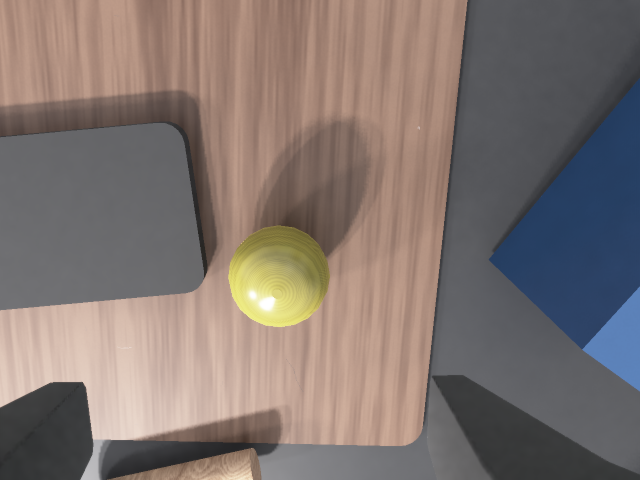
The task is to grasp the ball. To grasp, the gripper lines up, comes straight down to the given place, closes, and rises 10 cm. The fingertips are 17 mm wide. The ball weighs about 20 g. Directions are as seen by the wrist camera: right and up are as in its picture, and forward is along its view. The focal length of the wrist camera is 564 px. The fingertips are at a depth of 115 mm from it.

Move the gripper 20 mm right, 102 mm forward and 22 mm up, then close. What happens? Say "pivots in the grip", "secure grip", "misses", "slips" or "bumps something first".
bumps something first

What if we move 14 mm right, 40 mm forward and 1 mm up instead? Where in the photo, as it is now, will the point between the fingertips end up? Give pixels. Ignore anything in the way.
(325, 363)

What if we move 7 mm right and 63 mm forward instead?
(303, 351)

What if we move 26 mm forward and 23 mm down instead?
(271, 472)
